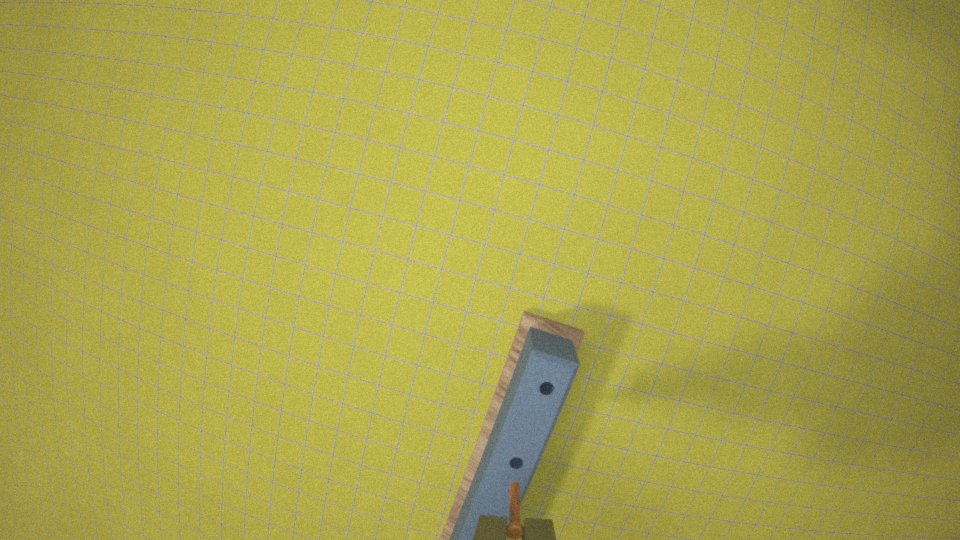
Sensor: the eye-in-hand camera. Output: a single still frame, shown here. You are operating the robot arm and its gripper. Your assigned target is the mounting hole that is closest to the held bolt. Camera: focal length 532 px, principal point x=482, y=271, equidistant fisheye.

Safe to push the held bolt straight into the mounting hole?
Yes. It's lined up and straight, so guide it straight in.
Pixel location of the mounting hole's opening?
x=516, y=463
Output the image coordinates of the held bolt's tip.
x=515, y=485
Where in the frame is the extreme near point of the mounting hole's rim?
x=516, y=457
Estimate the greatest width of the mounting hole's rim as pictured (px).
14 px
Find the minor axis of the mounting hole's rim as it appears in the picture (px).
12 px
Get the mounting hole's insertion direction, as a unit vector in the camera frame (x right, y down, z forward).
[0.06, -0.17, 0.98]
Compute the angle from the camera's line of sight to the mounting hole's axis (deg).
30°
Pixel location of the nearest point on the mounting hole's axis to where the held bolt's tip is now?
x=516, y=486
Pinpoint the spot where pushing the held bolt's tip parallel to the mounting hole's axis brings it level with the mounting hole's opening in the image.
x=515, y=462
